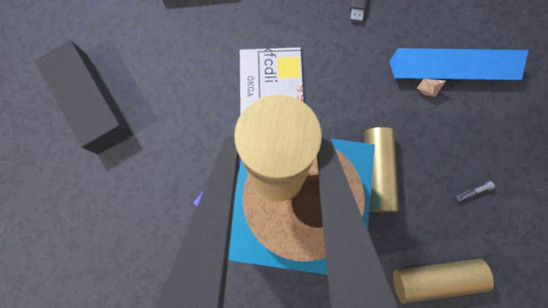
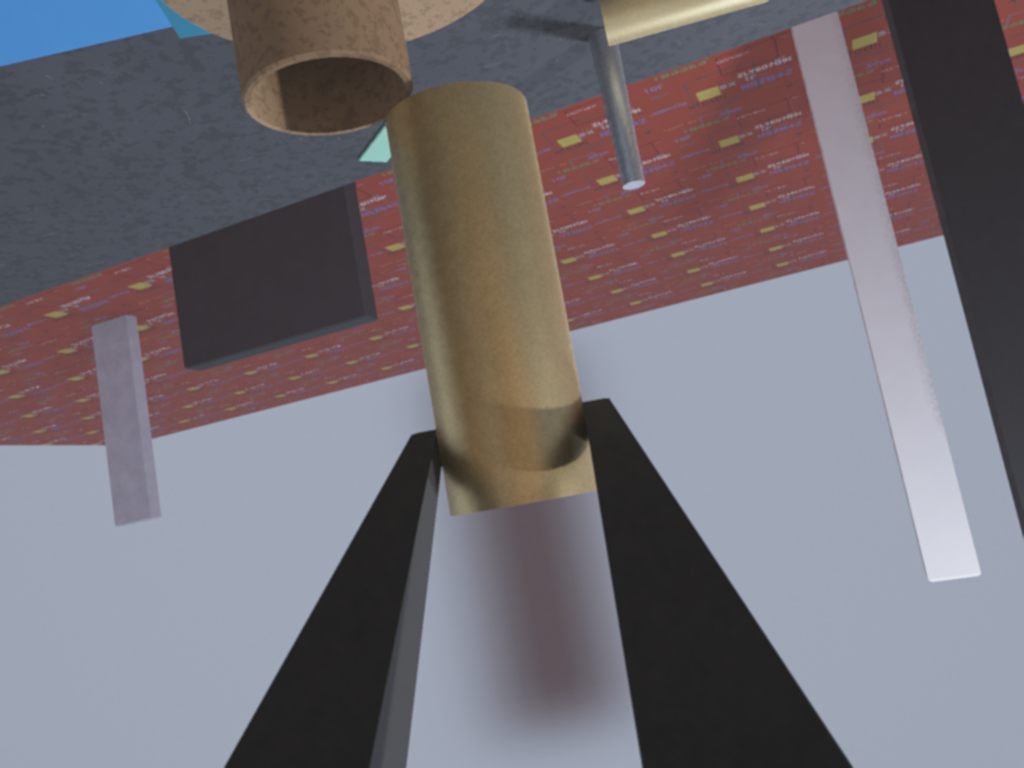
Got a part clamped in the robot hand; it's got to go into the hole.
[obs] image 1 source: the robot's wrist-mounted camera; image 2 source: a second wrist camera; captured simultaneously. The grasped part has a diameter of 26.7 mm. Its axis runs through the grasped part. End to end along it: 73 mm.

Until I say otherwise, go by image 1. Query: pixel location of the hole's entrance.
(317, 200)
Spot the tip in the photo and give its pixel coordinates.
(277, 175)
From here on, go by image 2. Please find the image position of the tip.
(456, 115)
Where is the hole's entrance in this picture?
(329, 98)
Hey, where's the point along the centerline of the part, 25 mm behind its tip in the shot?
(479, 243)
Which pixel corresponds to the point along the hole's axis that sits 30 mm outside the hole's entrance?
(356, 260)
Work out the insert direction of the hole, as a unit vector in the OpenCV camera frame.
[-0.18, -0.97, 0.14]
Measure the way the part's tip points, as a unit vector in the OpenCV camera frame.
[-0.17, -0.98, 0.12]
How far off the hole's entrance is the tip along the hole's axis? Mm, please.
2.6 mm
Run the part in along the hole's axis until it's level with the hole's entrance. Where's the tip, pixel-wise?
(454, 103)
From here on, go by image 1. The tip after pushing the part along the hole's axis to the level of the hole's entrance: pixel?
(277, 176)
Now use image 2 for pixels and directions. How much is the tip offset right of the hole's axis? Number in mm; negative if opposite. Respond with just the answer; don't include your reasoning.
22.1
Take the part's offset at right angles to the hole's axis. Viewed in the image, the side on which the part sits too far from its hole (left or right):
Right
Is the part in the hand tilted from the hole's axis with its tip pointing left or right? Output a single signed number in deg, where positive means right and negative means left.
0.4
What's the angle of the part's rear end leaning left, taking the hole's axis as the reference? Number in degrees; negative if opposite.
0.4
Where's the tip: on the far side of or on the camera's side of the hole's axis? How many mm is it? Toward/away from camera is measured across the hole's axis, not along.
8.9 mm to the far side
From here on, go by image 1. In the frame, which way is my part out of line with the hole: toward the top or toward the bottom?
top
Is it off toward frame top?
Yes
